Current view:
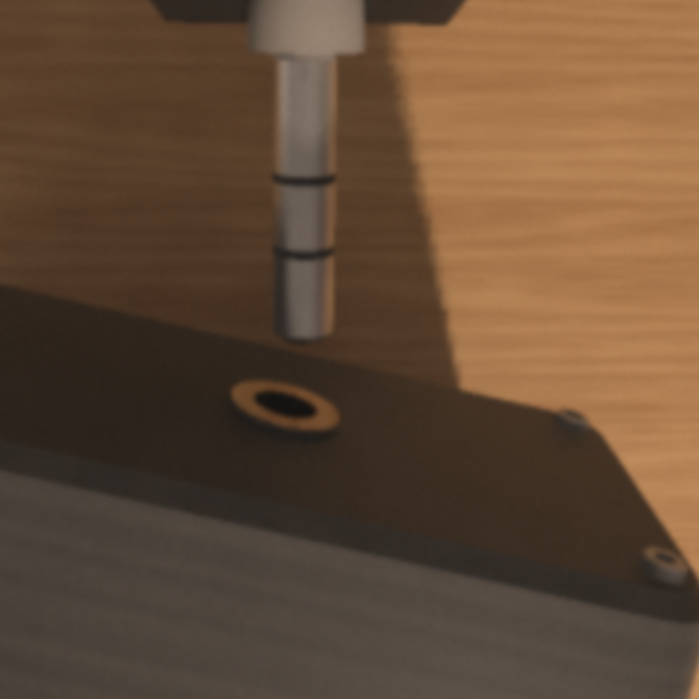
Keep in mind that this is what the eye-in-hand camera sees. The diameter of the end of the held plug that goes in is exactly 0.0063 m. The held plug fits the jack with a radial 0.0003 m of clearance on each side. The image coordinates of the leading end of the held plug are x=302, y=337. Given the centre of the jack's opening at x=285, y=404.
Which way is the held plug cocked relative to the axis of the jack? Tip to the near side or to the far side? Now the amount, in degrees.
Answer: 1° to the far side

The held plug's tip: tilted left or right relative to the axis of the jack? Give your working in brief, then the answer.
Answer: Tip at x=302, y=337
30 mm back along its center line: x=305, y=49
If it were straight, that would be at x=369, y=57
The difference has a component of 63.6 px left
At about 9.84 px/mm, that's 63.6 / 9.84 = 6.5 mm
Its back end leans asin(6.5 / 30) = 13° that way, so its tip points right
=> Right

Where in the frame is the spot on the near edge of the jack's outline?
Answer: x=282, y=416

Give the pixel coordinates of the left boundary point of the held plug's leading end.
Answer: x=280, y=336

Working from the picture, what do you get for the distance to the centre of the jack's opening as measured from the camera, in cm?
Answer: 12.7 cm

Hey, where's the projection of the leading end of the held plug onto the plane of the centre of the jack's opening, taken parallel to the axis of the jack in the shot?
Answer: x=285, y=407

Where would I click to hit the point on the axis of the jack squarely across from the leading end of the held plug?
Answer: x=301, y=335

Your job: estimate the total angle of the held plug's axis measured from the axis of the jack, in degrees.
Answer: 13

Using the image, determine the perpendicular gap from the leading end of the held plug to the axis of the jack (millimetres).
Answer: 0.7
